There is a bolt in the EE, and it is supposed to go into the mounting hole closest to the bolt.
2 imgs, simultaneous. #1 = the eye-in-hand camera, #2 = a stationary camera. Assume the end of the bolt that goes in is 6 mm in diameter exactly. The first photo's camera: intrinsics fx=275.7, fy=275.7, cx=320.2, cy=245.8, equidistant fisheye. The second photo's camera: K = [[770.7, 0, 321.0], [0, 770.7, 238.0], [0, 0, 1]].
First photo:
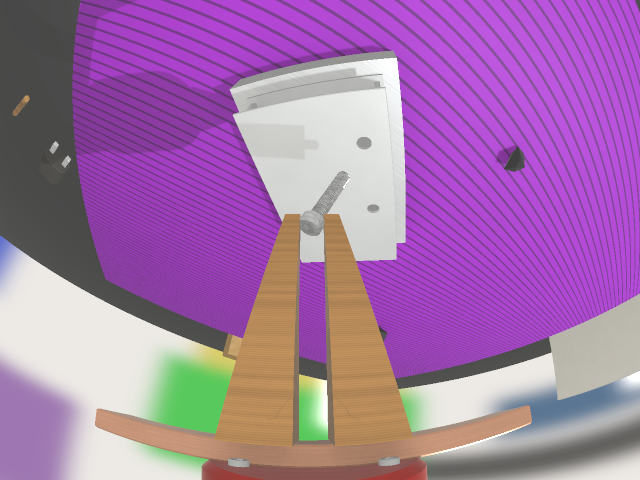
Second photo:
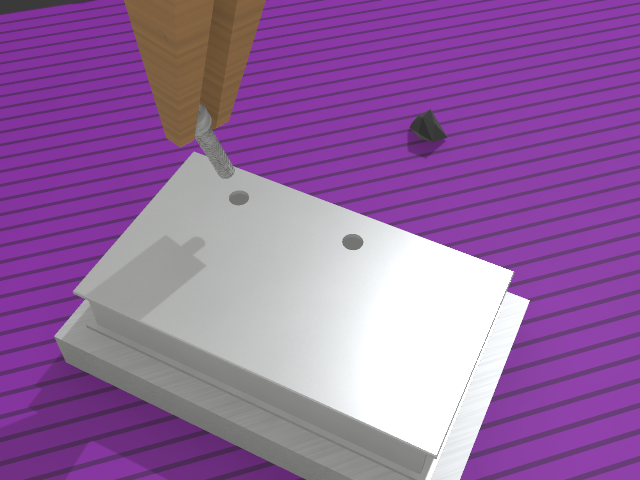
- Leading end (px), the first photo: (343, 176)
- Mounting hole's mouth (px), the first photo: (364, 143)
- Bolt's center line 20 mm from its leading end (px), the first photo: (324, 203)
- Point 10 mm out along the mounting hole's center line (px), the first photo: (364, 154)
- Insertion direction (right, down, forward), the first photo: [0.12, -0.79, 0.60]
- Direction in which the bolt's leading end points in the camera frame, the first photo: [0.43, -0.71, 0.55]
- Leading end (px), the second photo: (226, 171)
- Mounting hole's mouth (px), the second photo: (238, 197)
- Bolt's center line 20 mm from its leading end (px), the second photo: (207, 140)
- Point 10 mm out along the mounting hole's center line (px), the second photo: (237, 179)
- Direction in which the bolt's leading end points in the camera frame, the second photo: [0.20, 0.42, 0.89]
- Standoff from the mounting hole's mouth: 23.0 mm
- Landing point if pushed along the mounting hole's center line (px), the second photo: (231, 216)
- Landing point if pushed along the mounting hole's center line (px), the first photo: (346, 148)
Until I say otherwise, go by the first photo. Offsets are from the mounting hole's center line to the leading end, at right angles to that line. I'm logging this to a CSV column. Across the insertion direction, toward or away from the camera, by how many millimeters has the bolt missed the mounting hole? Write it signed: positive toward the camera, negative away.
-4.1
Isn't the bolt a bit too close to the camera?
No
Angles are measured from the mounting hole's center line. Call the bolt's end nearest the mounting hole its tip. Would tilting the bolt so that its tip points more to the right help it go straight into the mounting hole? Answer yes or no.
no
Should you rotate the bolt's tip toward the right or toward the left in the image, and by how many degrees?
Toward the left, 18°
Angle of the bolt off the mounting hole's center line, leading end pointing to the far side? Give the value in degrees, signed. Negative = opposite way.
1
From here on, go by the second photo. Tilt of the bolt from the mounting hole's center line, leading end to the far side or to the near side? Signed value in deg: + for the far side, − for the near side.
12
